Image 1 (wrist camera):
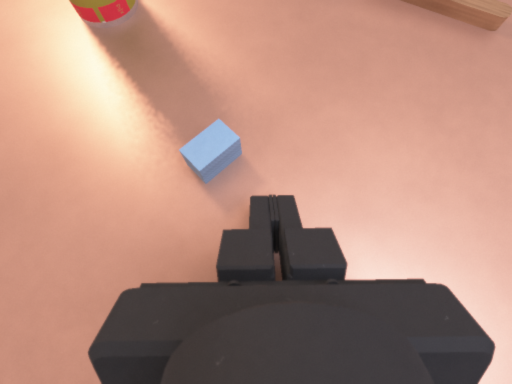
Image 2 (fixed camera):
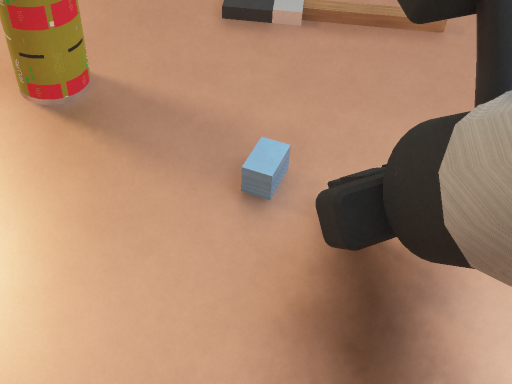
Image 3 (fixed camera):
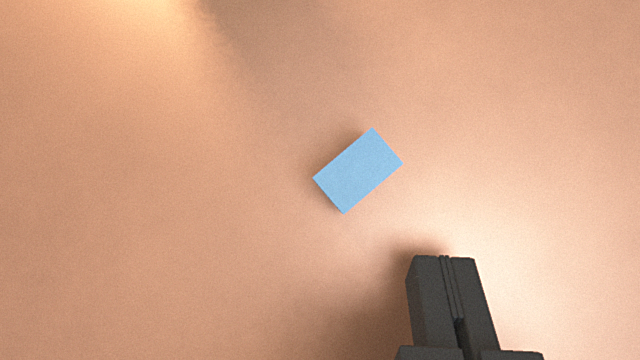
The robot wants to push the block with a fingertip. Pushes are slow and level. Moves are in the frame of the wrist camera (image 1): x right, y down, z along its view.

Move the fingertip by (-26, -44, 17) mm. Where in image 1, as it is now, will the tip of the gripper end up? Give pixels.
(231, 142)

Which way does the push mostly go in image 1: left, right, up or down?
up

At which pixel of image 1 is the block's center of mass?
(212, 151)

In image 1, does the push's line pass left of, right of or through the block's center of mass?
Right of it

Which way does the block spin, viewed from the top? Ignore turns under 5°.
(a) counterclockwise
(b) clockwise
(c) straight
a

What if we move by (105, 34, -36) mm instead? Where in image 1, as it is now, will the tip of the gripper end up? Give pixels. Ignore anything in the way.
(499, 288)

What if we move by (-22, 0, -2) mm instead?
(235, 210)
